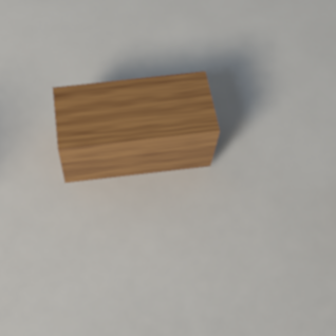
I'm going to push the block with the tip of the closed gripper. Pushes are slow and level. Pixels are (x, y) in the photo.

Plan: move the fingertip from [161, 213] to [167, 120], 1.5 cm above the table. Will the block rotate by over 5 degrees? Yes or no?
Yes
